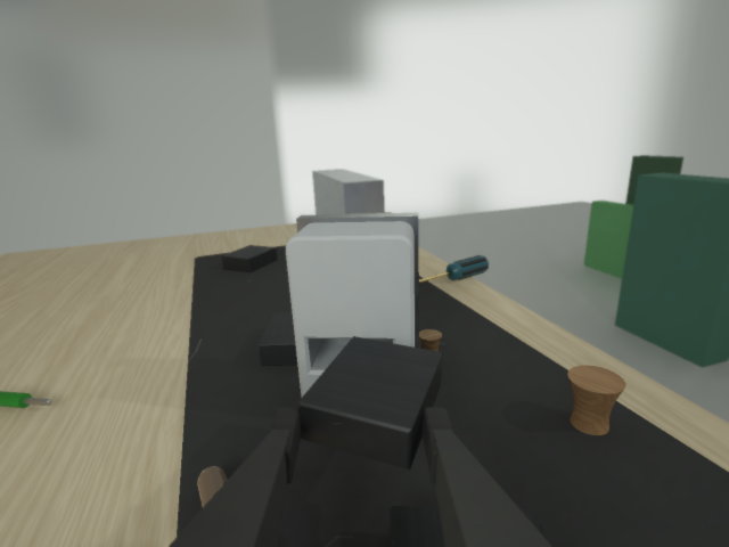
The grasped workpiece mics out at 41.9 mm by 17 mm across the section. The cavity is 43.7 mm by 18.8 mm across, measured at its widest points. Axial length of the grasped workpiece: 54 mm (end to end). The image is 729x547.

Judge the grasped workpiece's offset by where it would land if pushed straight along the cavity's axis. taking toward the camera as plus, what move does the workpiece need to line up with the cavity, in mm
-13.9 mm
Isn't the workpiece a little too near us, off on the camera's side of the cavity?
Yes
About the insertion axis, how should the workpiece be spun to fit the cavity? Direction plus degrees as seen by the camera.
CCW 2.5°
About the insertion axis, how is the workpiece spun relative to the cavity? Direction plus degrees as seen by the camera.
CW 2.5°
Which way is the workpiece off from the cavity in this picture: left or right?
right
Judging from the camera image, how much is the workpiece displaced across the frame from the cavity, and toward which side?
22.2 mm toward the right
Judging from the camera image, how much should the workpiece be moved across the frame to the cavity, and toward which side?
22.2 mm toward the left
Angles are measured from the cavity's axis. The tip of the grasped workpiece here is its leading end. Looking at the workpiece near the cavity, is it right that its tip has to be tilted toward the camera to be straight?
No
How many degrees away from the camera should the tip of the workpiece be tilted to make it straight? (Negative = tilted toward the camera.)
3.5°
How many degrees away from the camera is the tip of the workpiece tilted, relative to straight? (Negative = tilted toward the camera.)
-3.5°
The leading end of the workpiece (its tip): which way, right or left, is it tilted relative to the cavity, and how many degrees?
Right, 13.8°
